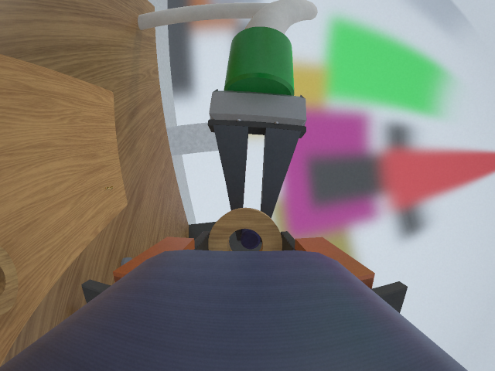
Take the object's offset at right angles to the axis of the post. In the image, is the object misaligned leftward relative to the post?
Yes

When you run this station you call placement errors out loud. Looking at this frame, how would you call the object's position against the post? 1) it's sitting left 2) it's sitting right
1

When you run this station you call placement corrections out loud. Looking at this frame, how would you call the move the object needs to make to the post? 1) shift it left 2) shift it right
2
